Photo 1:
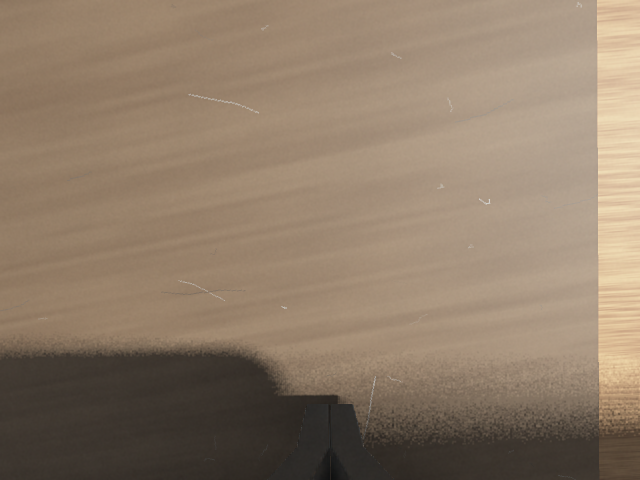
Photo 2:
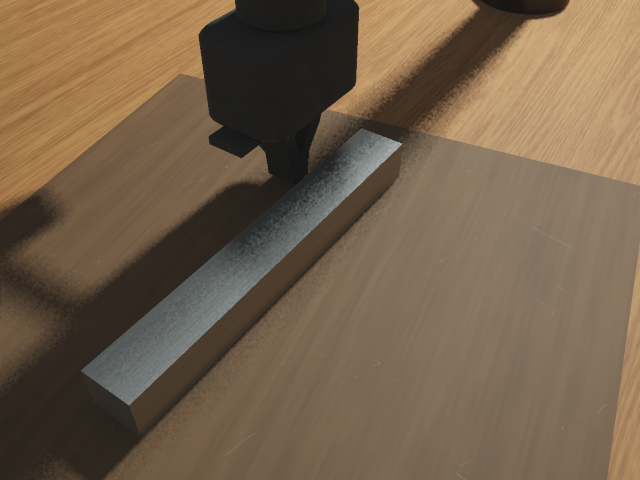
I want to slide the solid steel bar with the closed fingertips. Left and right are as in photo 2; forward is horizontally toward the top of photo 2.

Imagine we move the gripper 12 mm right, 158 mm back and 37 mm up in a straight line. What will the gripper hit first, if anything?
The solid steel bar
